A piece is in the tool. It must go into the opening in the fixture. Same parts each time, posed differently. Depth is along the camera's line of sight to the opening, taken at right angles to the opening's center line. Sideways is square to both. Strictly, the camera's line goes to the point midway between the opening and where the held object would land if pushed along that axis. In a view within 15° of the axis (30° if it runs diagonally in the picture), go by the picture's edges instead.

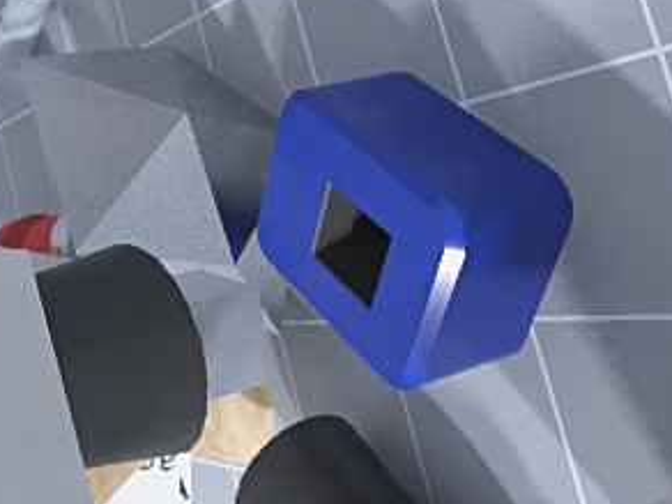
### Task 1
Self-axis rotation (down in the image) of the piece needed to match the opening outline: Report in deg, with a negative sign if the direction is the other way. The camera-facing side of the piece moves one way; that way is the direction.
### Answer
27

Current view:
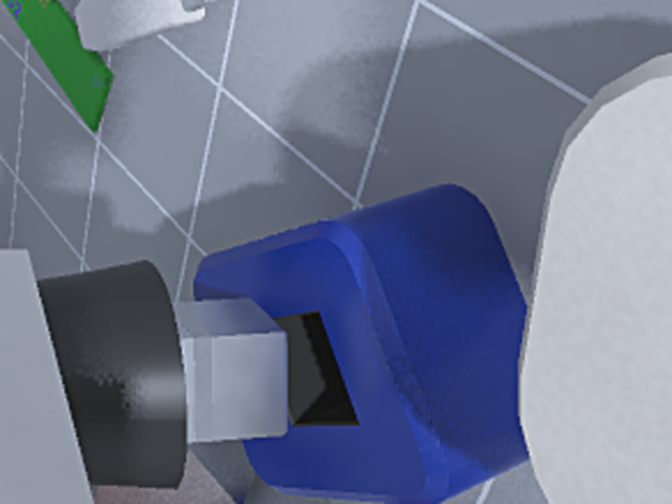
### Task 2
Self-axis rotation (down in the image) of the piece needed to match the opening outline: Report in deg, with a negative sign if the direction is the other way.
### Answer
-22

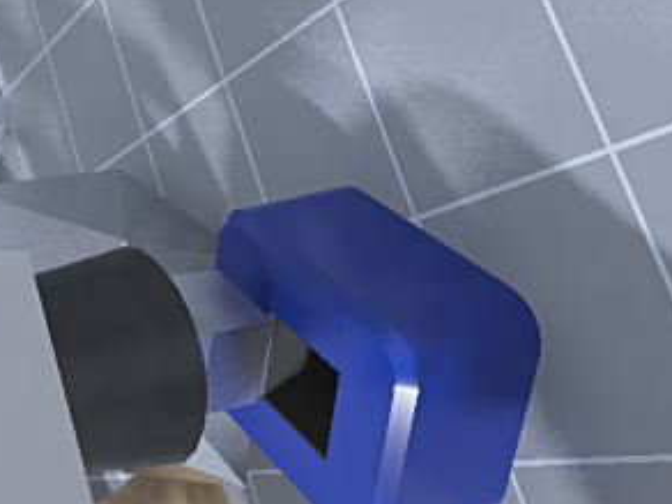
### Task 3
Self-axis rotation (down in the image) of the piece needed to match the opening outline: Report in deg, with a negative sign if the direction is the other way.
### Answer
-1

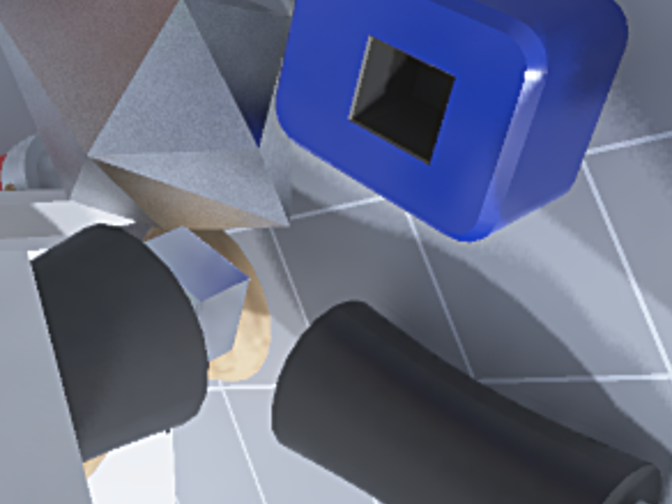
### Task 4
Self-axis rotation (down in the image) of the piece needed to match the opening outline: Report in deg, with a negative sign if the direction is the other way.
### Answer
-1

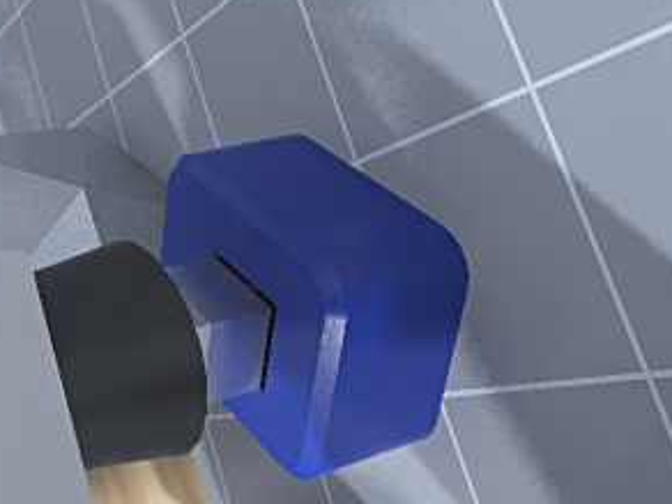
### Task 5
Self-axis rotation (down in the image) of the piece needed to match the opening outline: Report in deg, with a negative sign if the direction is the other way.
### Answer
0
